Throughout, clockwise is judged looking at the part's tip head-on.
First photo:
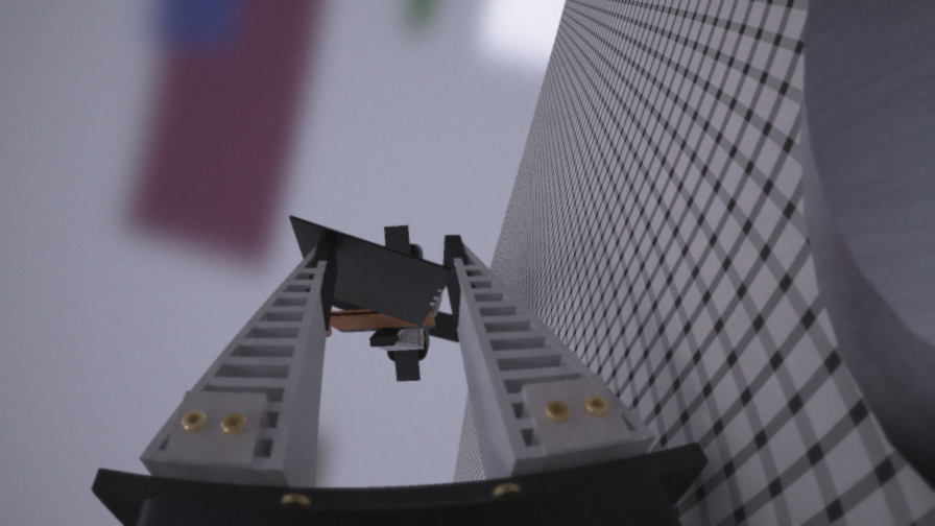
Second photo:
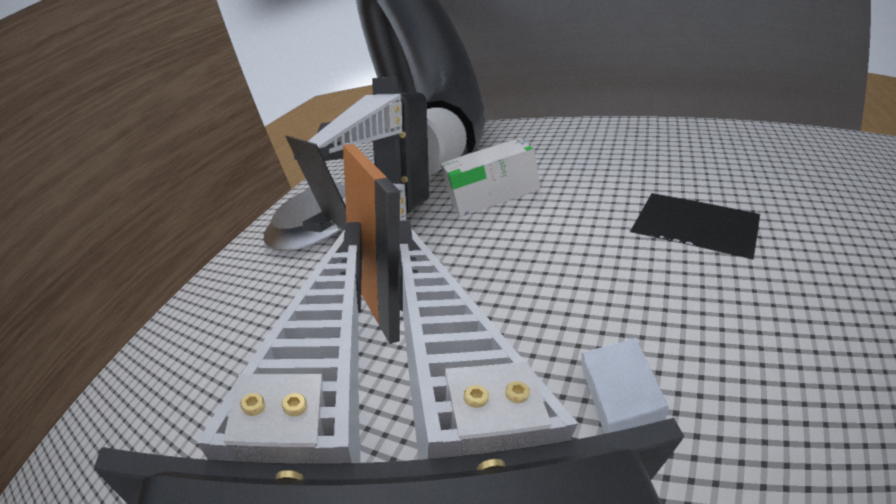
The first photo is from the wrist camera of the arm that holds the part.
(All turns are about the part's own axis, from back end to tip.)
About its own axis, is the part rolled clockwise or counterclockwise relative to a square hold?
counterclockwise
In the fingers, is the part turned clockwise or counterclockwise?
counterclockwise
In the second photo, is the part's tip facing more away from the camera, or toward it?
toward
